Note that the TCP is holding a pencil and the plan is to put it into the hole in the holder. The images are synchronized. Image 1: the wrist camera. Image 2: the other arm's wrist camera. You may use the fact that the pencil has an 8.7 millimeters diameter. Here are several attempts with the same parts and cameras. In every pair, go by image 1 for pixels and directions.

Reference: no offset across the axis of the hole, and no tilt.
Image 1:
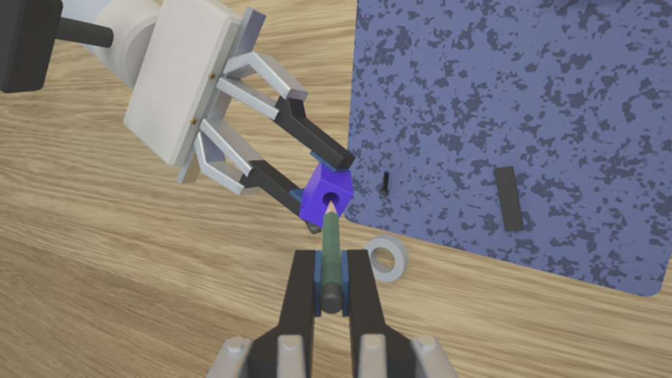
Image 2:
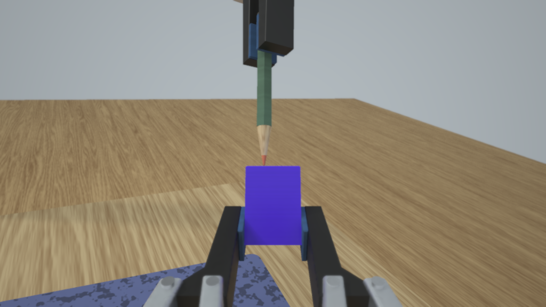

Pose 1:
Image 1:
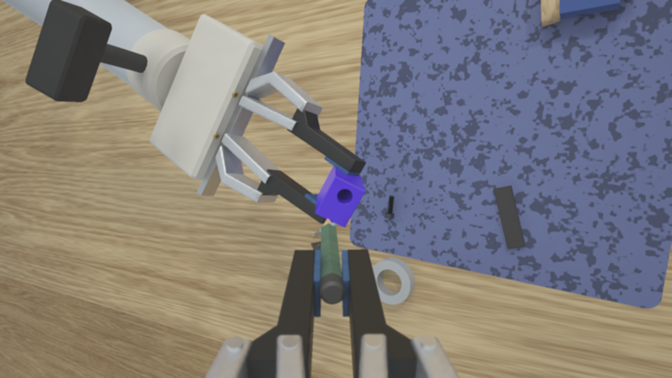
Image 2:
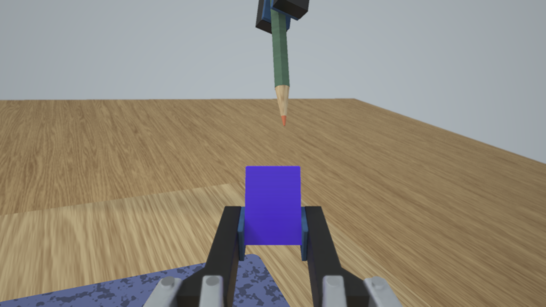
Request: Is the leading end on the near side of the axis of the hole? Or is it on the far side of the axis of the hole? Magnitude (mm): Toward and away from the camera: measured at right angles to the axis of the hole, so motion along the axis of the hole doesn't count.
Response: Far side, 5.9 mm
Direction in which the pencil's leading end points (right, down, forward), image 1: [-0.04, -0.23, 0.97]
